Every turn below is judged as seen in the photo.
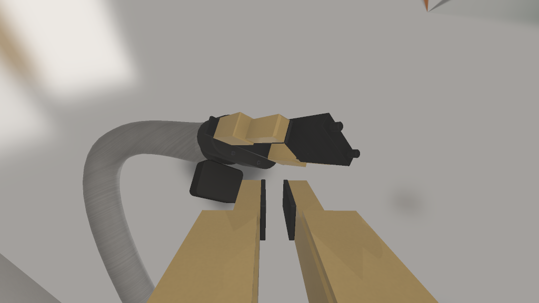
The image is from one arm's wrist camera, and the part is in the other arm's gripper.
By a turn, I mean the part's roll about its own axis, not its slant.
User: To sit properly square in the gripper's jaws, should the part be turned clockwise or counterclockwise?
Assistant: Counterclockwise
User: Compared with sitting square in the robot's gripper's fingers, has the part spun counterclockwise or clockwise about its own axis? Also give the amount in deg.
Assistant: Clockwise, 21°
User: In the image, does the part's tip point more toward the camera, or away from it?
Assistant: Toward
